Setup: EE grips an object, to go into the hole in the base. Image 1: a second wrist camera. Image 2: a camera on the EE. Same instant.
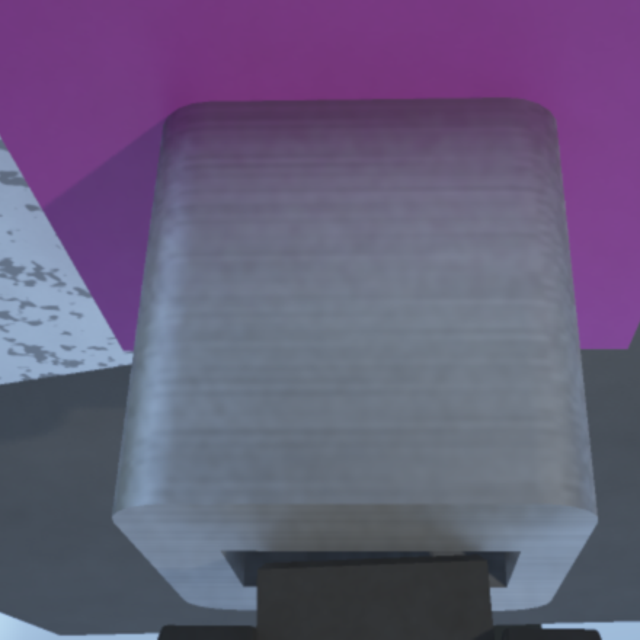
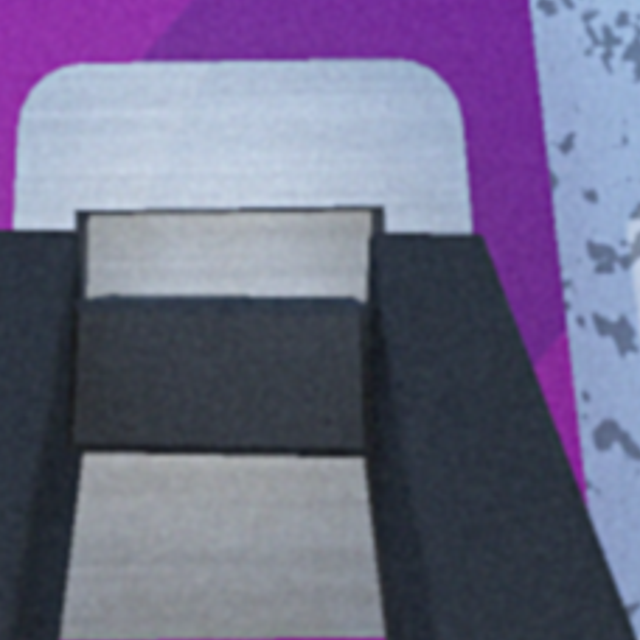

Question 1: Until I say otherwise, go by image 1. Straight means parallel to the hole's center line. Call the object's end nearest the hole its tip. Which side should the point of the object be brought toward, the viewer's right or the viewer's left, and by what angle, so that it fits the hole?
The viewer's right, 2.6°

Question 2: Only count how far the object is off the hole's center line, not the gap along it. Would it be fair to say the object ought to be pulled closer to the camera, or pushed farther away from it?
pushed
